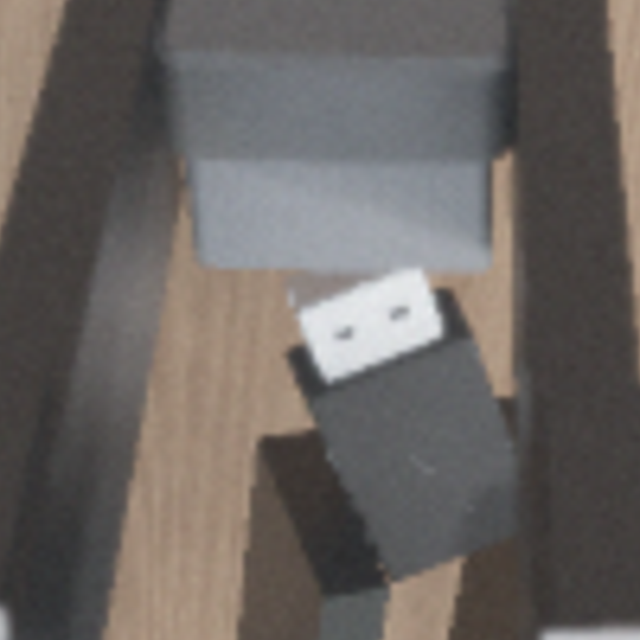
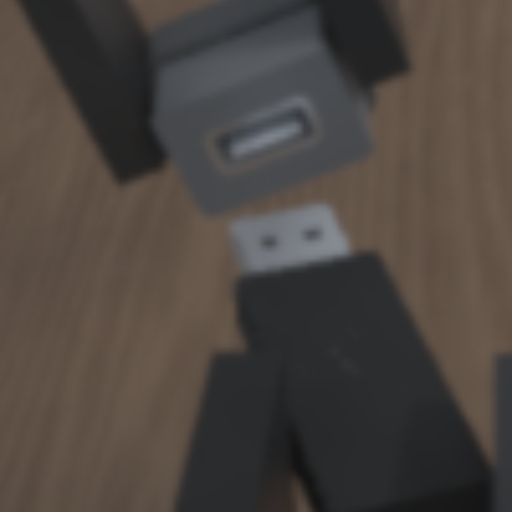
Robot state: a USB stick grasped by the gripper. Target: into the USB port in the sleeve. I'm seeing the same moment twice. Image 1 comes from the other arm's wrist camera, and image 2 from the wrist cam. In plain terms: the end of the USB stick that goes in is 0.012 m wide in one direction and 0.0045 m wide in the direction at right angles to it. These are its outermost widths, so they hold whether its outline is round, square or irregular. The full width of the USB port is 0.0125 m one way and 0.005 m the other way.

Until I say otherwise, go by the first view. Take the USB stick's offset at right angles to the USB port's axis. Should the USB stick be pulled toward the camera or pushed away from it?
pulled
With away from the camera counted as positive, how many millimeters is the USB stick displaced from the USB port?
4.8 mm
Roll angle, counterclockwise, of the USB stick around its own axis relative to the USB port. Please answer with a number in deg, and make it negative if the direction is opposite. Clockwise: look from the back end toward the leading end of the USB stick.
-20.9
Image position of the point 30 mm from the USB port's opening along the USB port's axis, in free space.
(356, 422)
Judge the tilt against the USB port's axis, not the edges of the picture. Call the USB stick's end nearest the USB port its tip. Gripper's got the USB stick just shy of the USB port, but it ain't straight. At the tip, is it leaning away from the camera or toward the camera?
Toward
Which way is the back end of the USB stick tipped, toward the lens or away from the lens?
Away from the lens
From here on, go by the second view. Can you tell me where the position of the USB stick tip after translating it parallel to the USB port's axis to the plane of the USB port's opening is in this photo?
(276, 167)
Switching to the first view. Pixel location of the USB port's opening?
(347, 201)
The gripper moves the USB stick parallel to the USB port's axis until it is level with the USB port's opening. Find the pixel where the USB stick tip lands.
(345, 163)
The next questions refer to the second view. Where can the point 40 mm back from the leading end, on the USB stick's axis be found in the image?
(381, 448)
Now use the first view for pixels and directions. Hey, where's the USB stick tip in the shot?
(350, 271)
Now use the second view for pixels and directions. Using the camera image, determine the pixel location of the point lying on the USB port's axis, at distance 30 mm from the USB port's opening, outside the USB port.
(269, 272)
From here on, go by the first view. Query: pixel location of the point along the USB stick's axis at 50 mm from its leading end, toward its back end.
(452, 527)
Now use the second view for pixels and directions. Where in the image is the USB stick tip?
(279, 226)
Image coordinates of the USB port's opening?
(263, 137)
